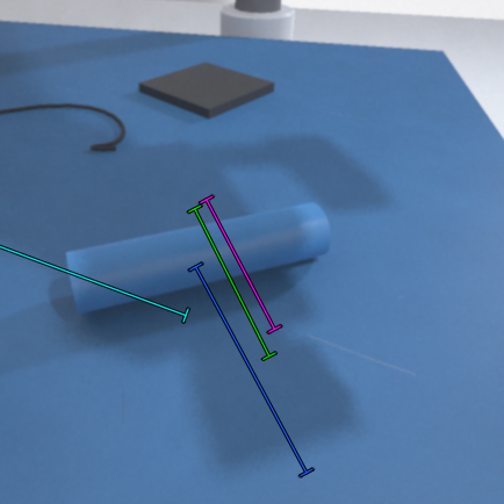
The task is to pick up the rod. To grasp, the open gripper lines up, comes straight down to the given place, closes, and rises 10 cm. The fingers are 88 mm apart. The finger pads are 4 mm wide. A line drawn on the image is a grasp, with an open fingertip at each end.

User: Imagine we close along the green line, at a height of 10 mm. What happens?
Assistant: It's held firmly, and lifts cleanly.
